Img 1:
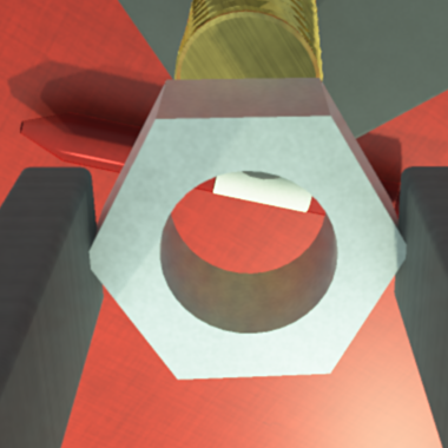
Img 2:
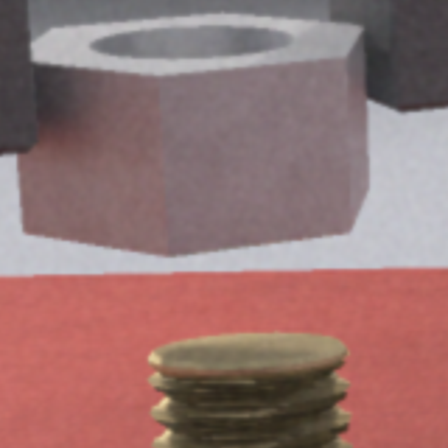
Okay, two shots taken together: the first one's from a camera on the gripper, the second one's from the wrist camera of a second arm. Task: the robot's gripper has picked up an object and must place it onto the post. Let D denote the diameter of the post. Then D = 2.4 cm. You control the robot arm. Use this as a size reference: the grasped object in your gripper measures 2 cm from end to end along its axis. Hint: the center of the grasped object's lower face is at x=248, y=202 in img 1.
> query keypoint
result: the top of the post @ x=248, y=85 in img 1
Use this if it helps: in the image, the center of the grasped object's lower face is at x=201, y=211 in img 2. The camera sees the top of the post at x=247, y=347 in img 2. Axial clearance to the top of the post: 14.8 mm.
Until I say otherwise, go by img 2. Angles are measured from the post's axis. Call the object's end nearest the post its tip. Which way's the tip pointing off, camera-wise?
Away from the camera.

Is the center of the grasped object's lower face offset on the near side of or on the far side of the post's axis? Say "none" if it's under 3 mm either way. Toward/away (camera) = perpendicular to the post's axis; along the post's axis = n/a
far side

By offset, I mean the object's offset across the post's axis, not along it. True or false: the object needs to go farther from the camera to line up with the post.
False

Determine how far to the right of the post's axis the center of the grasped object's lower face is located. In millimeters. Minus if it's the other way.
-4.5

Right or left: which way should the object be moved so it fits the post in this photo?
right

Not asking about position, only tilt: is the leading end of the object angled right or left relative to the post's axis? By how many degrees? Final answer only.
0°
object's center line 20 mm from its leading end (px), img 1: x=249, y=254
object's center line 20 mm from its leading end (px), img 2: x=193, y=45
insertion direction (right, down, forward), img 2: [0.04, 0.98, 0.20]
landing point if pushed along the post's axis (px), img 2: x=209, y=333
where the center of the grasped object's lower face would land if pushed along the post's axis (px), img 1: x=251, y=160
